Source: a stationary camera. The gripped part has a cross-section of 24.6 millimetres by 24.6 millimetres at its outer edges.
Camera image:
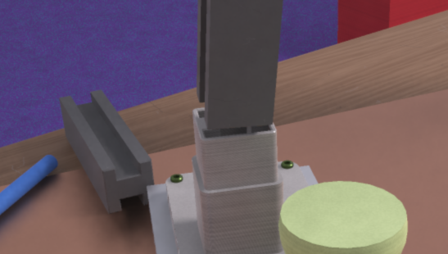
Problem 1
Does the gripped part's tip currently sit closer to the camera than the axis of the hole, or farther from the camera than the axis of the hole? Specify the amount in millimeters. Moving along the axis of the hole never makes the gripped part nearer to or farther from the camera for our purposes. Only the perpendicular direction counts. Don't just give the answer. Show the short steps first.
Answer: Tip at [233, 109], hole at [233, 119]
Gap along the axis ≈ 6.8 mm
Pushed straight in, it lands at [234, 125]
Its miss has a component of 6.3 px closer to the camera
Scale that way ≈ 1.12 px/mm
Offset = 6.3 / 1.12 = 5.6 mm
Final answer: 5.6 mm closer

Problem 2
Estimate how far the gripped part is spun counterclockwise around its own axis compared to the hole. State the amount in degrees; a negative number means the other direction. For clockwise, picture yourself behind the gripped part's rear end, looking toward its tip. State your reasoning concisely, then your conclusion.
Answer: Across its tip, its midline runs from [203, 111] to [263, 107]
Matched to the hole, that would run from [203, 111] to [263, 108]
So it's rolled about 2° counterclockwise
Final answer: +2

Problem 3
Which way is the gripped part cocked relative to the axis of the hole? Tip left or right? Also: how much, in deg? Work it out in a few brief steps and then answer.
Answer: Tip at [233, 109]
30 mm back along its center line: [237, 39]
If it were straight, that would be at [229, 34]
The difference has a component of 7.4 px right
At about 2.78 px/mm, that's 7.4 / 2.78 = 2.7 mm
Its rear end leans asin(2.7 / 30) = 5° that way, so its tip points left
Final answer: 5° left

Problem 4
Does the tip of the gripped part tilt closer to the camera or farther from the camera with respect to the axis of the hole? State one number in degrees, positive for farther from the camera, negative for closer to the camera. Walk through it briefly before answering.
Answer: If it were straight, the gripped part would be seen about 65° from end-on
It's seen about 57° from end-on
Its rear end leans 65 - 57 = 8° closer to the camera, so its tip points farther from the camera
Final answer: +8

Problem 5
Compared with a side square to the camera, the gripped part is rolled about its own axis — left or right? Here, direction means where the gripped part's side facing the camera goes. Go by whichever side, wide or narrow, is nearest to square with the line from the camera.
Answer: Right
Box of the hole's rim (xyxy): [198, 103, 269, 136]
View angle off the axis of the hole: 65°
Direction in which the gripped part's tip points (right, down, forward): [-0.08, 0.77, 0.63]
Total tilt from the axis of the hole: 10°
